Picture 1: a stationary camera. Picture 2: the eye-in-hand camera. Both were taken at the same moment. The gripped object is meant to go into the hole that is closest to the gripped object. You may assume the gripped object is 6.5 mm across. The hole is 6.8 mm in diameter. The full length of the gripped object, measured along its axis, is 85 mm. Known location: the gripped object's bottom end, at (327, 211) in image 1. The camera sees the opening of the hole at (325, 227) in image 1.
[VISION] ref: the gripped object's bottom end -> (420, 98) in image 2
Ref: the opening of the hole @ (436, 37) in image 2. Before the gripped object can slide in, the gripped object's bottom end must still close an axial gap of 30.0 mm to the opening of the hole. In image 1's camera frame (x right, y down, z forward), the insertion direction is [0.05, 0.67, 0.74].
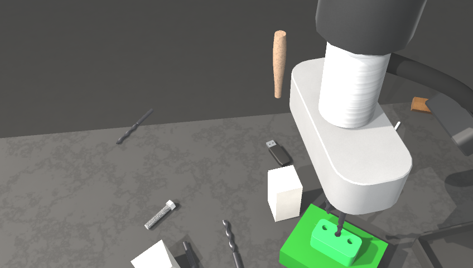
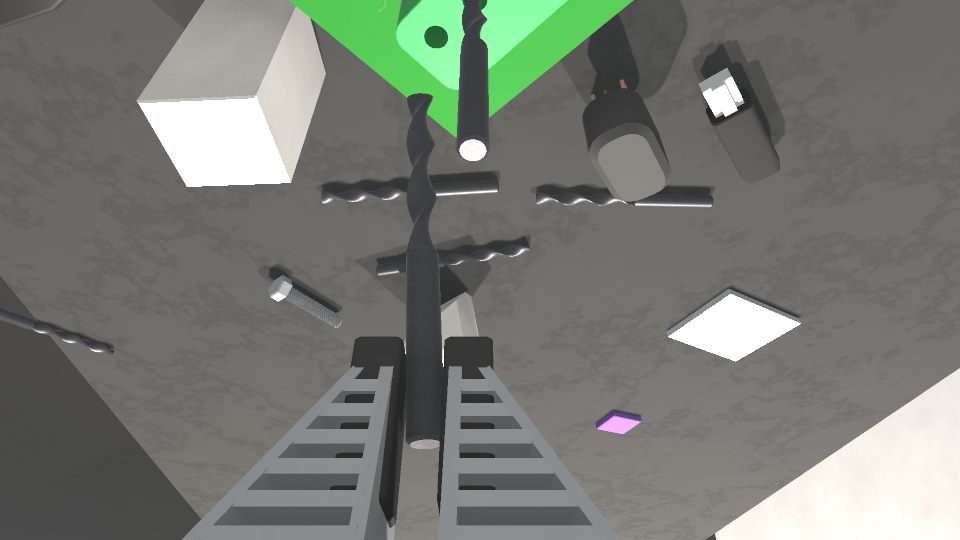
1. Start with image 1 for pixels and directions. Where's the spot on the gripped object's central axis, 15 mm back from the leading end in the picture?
(328, 205)
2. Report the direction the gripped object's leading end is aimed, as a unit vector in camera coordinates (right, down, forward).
[0.15, 0.60, 0.79]
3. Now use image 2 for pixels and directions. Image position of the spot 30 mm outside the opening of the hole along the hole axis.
(430, 98)
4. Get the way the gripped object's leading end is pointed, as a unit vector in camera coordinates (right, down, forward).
[-0.07, -0.83, 0.55]
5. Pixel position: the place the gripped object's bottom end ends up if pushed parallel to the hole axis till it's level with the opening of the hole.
(427, 37)
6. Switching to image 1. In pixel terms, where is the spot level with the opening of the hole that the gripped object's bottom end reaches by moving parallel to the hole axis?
(324, 225)
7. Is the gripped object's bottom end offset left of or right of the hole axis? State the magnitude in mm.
1 mm left
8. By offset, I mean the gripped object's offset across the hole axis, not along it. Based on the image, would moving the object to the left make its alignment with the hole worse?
Yes
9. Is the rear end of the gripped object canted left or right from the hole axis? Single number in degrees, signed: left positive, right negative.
4
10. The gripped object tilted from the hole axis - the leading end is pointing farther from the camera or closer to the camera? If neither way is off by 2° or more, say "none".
Farther
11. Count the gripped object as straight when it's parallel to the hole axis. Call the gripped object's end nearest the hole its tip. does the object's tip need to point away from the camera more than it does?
no
